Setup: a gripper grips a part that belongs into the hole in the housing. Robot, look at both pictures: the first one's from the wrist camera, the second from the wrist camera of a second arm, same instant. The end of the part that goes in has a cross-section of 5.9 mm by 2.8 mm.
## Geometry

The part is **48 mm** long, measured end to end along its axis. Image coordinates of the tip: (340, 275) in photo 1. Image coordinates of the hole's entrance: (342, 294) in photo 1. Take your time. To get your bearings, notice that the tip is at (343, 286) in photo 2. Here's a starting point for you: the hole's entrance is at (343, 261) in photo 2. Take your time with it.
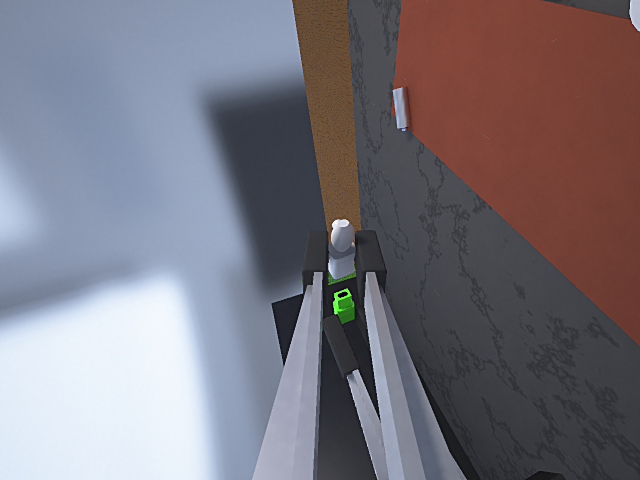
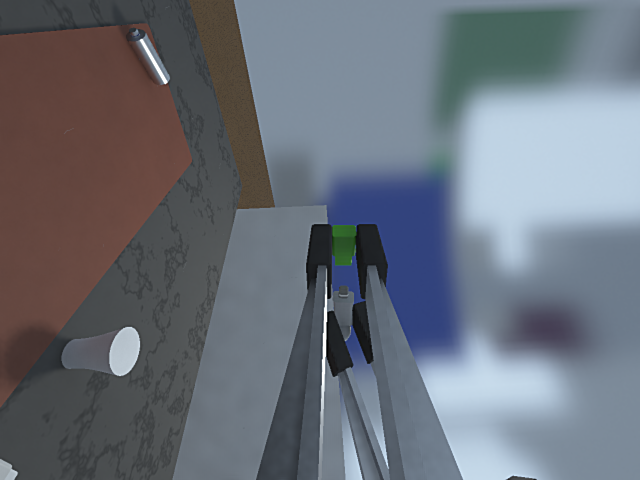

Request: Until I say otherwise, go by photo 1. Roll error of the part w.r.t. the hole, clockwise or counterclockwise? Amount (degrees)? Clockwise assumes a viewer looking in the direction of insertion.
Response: Hard to tell from this view: probably between 19° clockwise and 10° counterclockwise. A closer look or another angle would help.
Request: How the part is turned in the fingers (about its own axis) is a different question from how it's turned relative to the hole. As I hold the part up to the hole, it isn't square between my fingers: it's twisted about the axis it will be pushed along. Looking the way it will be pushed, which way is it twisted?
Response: Counterclockwise
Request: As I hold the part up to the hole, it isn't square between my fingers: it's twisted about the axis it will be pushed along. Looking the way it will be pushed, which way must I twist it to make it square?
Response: Clockwise
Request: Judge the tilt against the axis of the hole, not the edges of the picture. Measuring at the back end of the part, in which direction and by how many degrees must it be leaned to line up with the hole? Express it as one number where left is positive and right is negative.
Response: +4°
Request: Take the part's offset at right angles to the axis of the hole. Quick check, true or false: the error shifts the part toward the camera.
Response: True
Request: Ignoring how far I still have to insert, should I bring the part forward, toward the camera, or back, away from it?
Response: I should bring it back.
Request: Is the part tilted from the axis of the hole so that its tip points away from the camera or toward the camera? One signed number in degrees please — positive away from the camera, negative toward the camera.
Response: 13
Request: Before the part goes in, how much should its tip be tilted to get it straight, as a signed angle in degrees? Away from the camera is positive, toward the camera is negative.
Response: -13°
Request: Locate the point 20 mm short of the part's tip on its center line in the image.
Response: (341, 256)
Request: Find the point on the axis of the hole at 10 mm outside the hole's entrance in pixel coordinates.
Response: (341, 284)
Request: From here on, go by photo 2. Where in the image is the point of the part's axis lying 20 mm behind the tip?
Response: (343, 310)
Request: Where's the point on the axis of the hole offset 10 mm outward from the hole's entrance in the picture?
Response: (342, 272)
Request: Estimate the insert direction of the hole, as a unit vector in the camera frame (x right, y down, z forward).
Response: [-0.01, -0.71, -0.70]
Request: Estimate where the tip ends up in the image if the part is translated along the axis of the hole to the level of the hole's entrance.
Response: (344, 264)
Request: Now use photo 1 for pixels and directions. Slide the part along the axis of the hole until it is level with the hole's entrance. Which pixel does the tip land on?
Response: (343, 297)
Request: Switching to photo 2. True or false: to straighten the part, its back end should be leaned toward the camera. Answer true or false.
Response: false
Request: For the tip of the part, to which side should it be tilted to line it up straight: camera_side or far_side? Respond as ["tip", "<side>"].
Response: ["tip", "camera_side"]
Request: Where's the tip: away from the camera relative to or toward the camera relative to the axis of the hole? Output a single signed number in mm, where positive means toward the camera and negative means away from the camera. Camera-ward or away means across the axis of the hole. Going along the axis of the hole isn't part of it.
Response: 2.4
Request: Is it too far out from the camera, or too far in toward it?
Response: Too far in toward the camera, 2.4 mm.
